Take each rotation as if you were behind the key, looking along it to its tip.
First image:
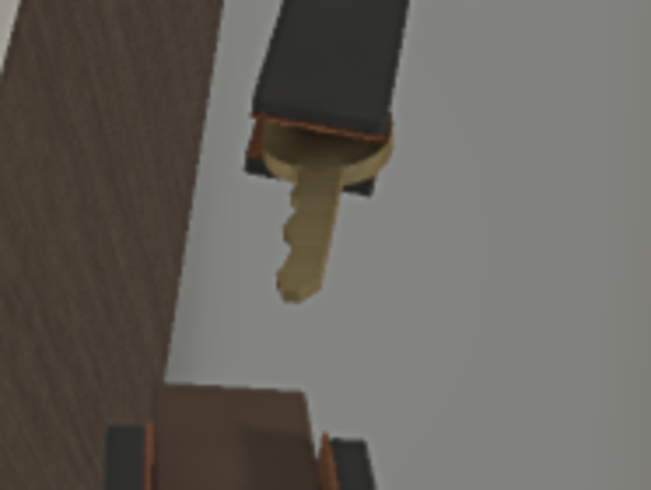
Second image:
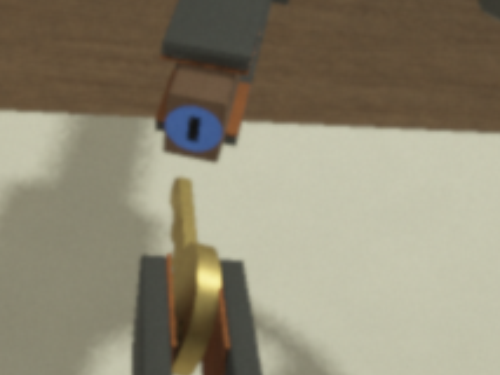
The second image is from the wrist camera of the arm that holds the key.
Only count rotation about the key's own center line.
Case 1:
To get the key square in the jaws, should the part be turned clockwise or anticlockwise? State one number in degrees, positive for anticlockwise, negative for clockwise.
12.4
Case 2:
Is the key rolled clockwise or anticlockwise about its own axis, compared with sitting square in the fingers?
Clockwise
